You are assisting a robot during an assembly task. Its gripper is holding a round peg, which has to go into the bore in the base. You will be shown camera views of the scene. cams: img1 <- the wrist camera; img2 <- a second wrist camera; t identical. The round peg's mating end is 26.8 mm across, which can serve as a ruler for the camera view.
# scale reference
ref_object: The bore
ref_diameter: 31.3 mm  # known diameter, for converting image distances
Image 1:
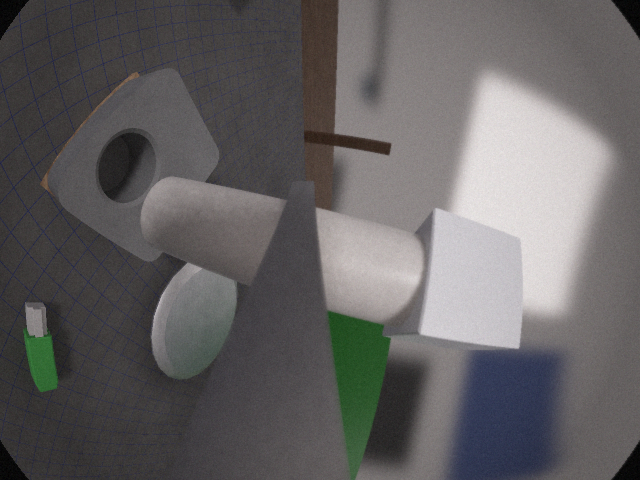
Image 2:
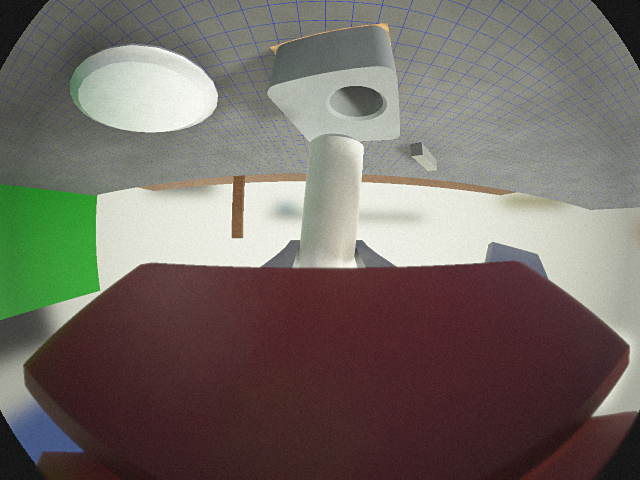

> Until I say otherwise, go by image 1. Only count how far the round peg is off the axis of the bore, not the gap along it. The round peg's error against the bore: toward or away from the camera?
Away

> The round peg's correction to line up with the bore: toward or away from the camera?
Toward

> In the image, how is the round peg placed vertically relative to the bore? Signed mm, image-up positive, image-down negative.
-11.9 mm

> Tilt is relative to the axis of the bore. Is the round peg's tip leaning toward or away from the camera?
It's leaning toward the camera.

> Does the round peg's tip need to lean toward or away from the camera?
It needs to lean away from the camera.

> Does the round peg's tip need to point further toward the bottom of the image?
No
